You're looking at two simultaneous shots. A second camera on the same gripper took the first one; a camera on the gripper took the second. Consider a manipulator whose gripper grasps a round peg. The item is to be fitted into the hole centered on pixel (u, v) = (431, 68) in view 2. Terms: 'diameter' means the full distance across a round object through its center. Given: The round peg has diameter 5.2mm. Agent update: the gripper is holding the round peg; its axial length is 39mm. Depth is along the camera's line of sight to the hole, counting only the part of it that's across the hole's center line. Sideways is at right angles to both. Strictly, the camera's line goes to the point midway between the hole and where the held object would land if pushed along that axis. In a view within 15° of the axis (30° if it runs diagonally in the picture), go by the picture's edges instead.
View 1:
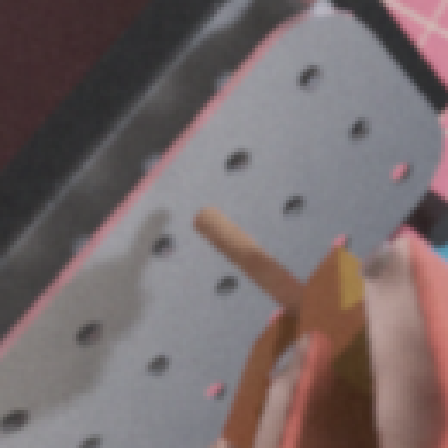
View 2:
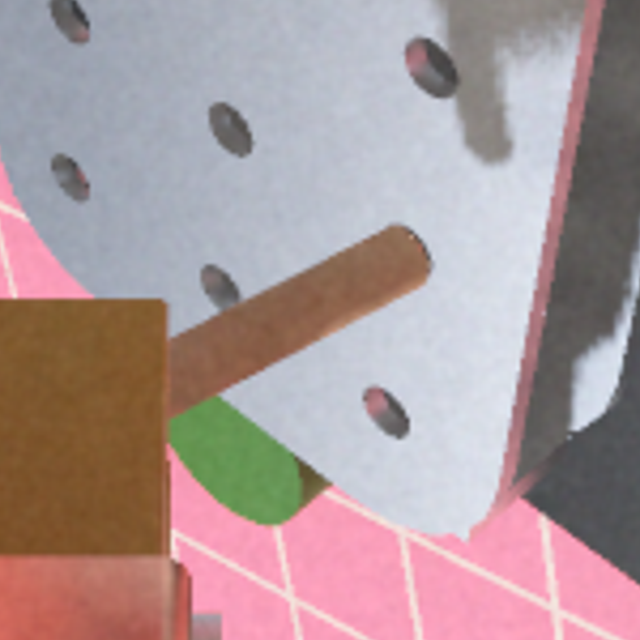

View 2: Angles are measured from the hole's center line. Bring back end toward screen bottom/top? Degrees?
Toward screen bottom, 9°
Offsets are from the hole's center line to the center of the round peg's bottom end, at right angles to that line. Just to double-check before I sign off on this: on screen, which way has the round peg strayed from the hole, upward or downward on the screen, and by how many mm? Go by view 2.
Downward, 10.5 mm
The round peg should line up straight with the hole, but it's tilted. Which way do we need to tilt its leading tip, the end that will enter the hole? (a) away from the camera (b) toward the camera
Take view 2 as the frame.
a
